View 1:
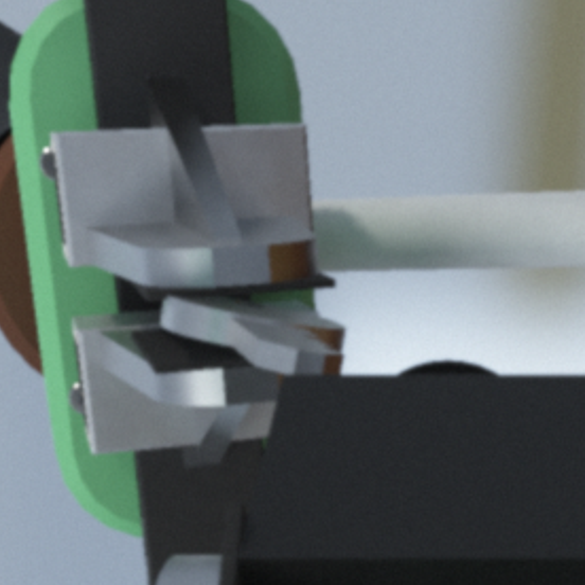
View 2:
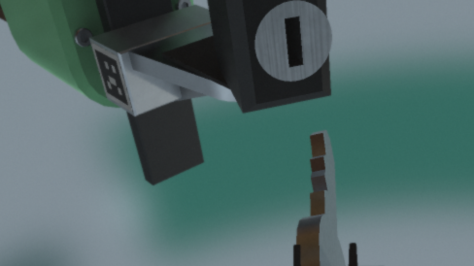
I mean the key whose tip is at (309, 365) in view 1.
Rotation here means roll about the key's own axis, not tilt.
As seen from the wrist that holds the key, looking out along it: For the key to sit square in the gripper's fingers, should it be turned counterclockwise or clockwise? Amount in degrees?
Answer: Clockwise, 14 degrees
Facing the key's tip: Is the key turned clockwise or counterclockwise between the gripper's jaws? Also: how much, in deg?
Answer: Clockwise, 14 degrees
